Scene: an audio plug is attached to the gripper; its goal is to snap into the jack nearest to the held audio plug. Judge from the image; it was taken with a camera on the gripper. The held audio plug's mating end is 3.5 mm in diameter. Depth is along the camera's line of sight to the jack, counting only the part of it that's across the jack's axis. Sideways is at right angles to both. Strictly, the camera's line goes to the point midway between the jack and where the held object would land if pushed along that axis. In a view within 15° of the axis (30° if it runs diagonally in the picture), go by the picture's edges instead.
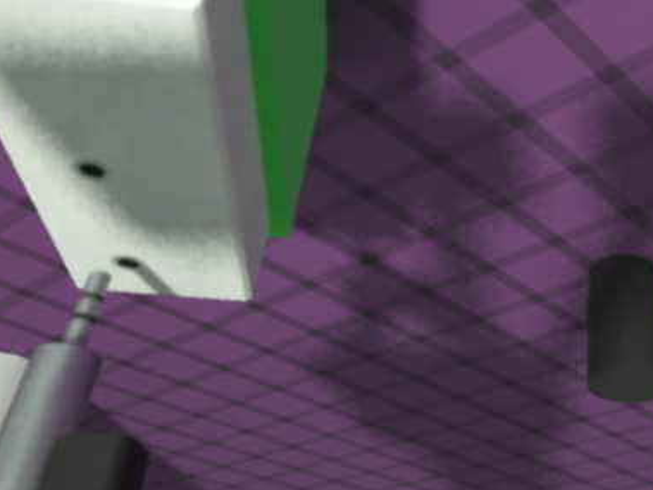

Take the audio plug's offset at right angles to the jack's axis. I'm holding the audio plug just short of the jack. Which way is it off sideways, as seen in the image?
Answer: Left.
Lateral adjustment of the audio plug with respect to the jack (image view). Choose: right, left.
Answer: Right
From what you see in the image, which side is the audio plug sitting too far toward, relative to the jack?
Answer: The left
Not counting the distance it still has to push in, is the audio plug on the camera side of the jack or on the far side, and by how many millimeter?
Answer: On the camera side, 6.1 mm.
